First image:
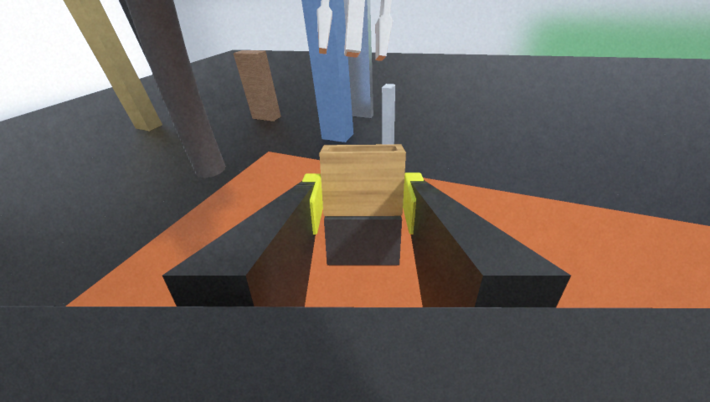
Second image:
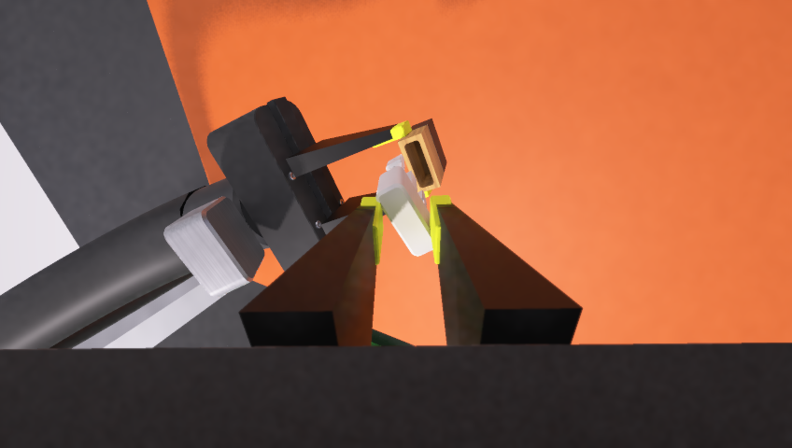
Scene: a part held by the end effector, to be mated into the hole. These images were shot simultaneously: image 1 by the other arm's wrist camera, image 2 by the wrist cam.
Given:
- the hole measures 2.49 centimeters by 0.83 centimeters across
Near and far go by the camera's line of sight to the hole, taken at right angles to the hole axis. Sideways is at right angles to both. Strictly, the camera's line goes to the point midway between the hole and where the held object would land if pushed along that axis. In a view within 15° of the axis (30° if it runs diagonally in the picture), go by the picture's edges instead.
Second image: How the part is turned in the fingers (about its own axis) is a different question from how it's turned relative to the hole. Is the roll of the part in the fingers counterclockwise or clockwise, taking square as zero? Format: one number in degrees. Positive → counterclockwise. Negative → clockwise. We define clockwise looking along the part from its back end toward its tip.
28.3
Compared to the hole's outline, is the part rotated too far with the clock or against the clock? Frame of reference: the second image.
against
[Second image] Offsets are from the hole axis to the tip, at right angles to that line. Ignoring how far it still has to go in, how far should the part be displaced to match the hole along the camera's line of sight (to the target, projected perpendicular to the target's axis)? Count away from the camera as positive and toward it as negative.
+2.3 mm
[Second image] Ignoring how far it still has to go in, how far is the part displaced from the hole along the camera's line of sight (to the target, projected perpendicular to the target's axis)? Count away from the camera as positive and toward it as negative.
-2.3 mm
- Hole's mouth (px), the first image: [362, 148]
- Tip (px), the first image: [352, 54]
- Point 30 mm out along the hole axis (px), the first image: [361, 56]
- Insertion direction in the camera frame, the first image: [0.01, 0.92, 0.40]
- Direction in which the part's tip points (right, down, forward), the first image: [-0.08, 0.97, 0.24]
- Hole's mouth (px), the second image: [419, 164]
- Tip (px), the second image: [406, 178]
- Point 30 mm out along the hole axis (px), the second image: [409, 184]
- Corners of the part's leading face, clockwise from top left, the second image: [387, 161], [401, 153], [425, 194], [411, 201]
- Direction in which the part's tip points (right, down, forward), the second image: [0.02, -0.49, 0.87]
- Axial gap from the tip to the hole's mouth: 30.5 mm
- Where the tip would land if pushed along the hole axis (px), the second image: [417, 159]
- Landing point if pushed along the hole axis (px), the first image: [353, 148]
